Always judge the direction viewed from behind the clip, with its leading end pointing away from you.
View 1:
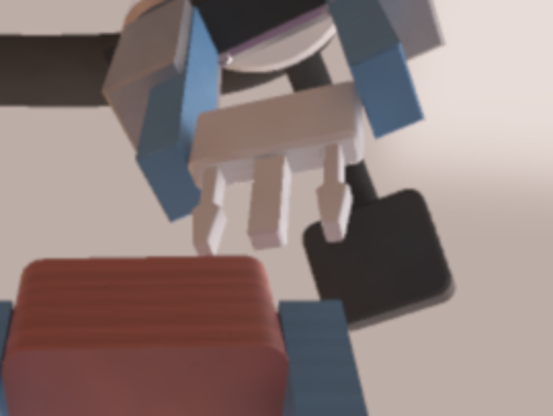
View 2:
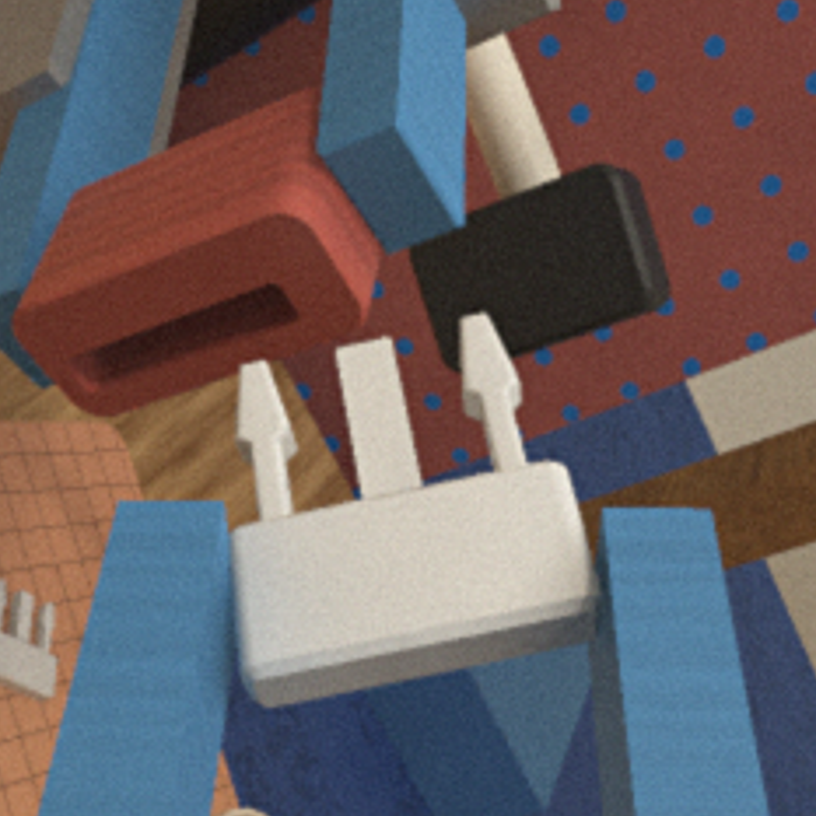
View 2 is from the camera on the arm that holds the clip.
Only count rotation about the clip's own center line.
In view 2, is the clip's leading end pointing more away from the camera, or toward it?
Away
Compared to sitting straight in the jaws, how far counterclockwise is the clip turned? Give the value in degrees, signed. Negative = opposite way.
6.7
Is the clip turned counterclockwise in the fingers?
Yes
